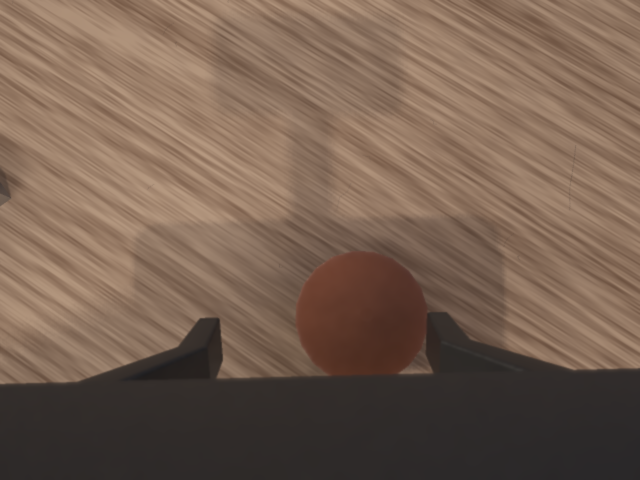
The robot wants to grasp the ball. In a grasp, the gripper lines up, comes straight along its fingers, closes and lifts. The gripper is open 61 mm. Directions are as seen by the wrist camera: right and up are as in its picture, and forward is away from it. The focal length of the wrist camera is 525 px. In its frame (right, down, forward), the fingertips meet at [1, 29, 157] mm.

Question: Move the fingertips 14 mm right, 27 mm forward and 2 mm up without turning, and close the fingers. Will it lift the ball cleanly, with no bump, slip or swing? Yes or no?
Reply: Yes
